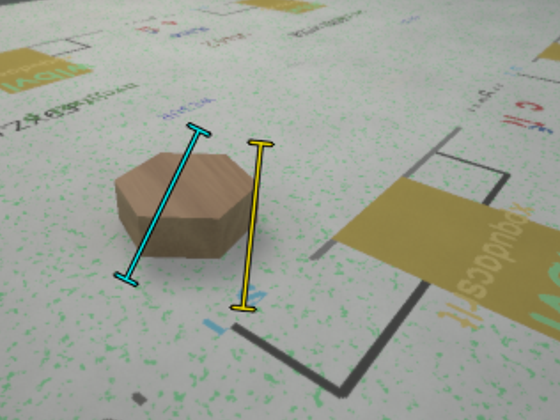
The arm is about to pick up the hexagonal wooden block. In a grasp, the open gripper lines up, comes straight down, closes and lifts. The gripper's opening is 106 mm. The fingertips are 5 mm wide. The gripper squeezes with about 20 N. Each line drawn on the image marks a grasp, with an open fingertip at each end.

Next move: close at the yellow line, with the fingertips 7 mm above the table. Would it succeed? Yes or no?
No
